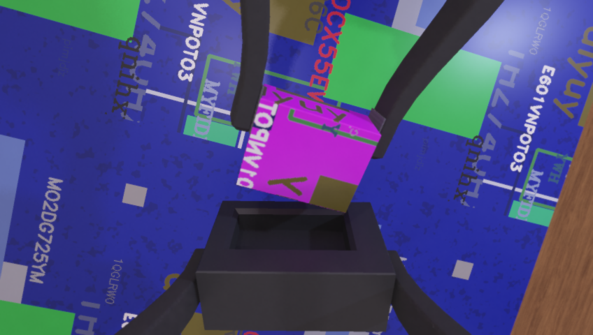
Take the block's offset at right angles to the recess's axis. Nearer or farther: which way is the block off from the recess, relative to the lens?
Farther
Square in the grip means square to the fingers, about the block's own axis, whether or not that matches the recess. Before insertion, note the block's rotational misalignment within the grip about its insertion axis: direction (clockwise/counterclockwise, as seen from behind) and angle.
Clockwise, 11°
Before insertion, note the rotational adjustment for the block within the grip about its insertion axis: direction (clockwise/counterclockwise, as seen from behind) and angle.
Counterclockwise, 11°
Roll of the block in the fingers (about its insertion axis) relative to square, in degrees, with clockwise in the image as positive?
11°
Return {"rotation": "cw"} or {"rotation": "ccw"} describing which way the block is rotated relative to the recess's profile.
{"rotation": "ccw"}
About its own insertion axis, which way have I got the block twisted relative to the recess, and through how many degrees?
Counterclockwise, through 2 degrees.
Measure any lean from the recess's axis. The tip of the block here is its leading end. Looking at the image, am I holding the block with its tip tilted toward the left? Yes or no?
Yes
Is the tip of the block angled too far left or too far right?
Too far left
